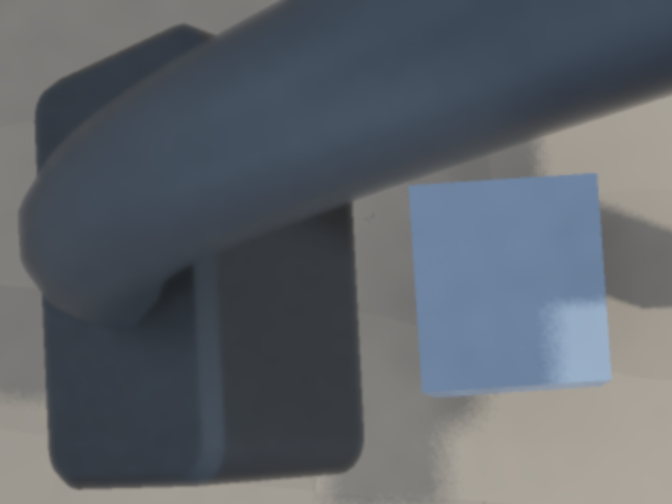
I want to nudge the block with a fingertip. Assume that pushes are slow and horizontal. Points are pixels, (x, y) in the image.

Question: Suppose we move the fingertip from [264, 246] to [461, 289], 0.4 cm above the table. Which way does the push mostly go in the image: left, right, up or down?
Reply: right

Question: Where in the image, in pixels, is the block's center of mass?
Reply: [510, 292]

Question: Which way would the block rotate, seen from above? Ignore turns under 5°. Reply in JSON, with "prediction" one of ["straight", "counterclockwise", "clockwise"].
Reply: {"prediction": "straight"}
